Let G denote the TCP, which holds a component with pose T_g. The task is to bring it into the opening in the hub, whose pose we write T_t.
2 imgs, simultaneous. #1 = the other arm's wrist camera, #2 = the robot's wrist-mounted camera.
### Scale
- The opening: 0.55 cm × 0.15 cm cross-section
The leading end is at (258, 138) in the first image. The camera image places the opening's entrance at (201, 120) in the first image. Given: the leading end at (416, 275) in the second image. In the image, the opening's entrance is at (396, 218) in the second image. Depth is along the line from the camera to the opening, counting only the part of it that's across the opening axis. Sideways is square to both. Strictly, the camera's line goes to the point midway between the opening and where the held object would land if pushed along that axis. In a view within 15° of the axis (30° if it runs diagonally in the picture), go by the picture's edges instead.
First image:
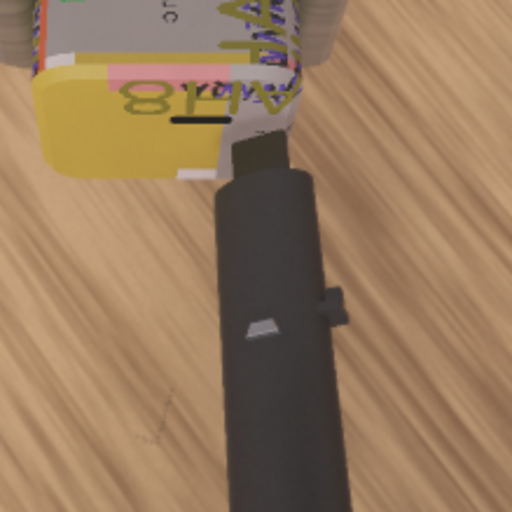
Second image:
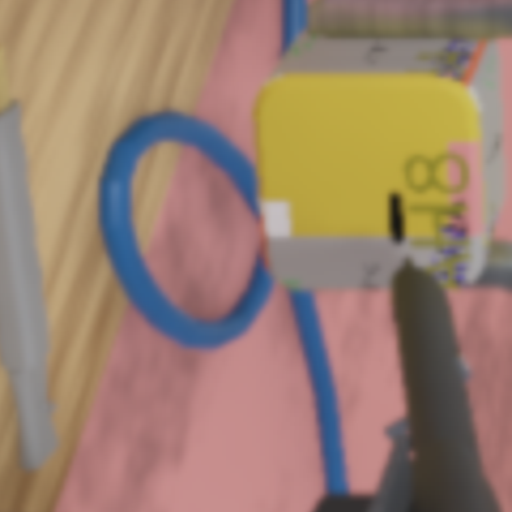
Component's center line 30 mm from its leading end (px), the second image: (445, 448)
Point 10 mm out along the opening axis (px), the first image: (203, 229)
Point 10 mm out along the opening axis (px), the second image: (374, 267)
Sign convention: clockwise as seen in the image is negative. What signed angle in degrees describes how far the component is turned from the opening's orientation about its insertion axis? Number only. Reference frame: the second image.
25
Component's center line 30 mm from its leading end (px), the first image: (287, 482)
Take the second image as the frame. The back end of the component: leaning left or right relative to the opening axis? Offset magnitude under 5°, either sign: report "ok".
Right
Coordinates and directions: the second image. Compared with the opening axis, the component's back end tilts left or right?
Right
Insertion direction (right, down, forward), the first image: [0.00, -0.90, 0.43]
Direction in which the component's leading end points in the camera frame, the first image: [0.00, -0.76, 0.65]
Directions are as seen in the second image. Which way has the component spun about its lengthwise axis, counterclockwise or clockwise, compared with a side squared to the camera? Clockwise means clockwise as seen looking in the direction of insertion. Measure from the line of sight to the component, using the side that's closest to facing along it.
Counterclockwise
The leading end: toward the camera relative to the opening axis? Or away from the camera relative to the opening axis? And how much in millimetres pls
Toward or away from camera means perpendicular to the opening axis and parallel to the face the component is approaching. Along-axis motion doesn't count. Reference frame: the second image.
Away, 3.3 mm
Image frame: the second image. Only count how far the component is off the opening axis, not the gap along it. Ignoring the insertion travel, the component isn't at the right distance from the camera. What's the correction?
Bring it closer to the camera.
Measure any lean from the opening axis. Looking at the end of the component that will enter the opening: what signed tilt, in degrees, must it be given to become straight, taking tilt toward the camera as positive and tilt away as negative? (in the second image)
6°
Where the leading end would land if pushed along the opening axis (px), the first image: (257, 108)
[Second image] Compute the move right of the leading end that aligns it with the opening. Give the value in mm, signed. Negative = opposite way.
-3.9
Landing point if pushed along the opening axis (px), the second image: (422, 261)
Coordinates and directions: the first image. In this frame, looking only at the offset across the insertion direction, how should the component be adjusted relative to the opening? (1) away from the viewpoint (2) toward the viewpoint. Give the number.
1
